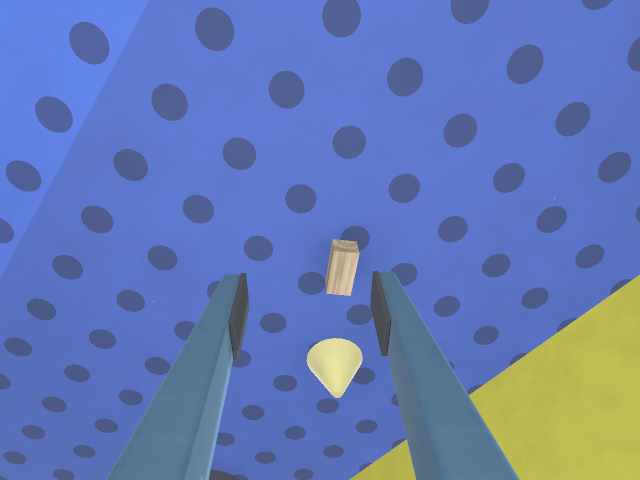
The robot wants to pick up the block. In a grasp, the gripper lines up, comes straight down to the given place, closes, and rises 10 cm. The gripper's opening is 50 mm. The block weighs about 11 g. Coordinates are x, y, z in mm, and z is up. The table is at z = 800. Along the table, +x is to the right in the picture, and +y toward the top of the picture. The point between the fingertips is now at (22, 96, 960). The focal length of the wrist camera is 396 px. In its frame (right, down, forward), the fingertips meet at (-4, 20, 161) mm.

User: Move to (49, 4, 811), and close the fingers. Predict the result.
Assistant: It's held firmly, and lifts cleanly.

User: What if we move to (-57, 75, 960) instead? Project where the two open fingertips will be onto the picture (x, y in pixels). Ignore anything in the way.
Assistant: (63, 333) and (182, 330)

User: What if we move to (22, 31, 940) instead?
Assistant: (263, 366) and (358, 364)

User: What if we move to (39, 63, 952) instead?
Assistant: (293, 335) and (401, 333)

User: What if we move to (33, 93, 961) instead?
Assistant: (274, 296) and (397, 294)
